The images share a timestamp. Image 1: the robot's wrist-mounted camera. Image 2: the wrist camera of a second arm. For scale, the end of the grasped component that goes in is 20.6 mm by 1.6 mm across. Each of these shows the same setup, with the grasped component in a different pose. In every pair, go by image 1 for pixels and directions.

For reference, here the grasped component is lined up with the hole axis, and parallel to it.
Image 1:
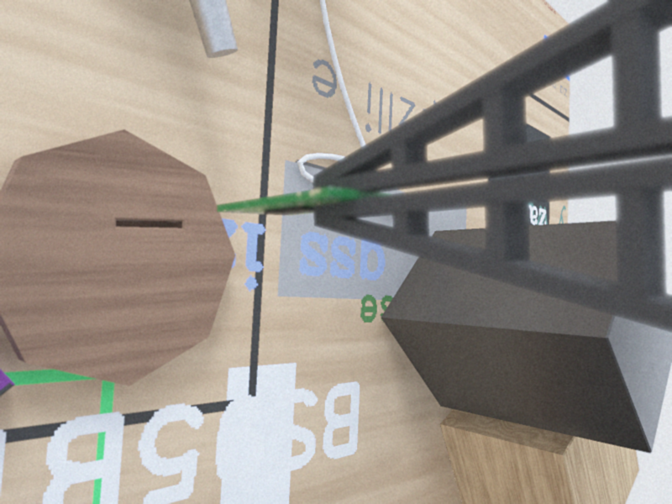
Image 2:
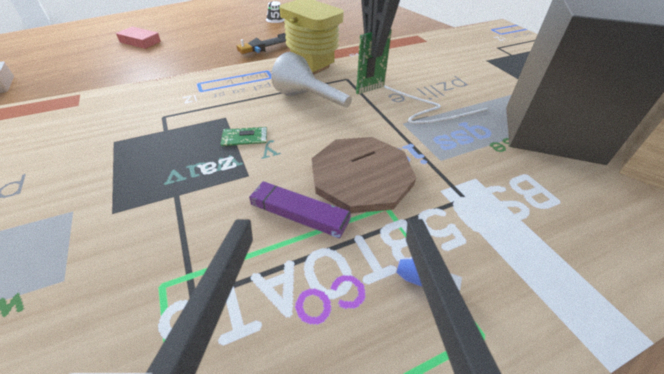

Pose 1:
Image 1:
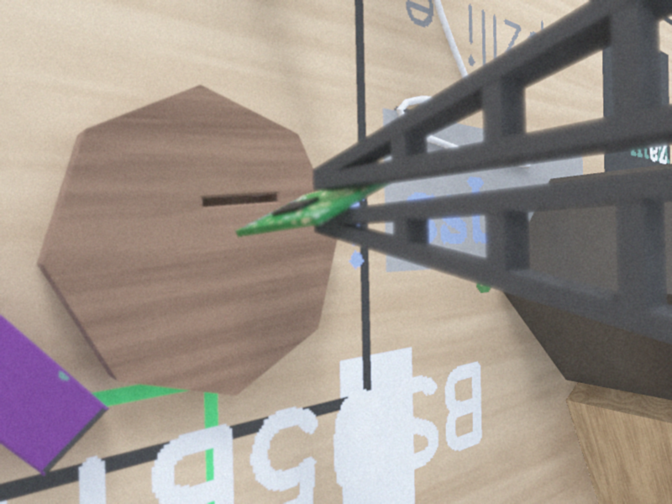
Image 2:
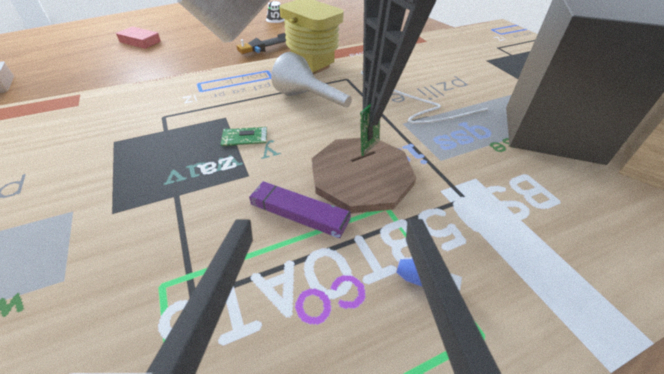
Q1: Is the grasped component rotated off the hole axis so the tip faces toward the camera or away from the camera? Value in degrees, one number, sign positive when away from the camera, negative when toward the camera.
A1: +4.7

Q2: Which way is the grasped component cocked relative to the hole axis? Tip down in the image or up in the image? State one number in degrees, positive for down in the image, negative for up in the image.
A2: +2.6
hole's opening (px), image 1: [242, 199]
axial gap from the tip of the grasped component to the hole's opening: 0.0100 m
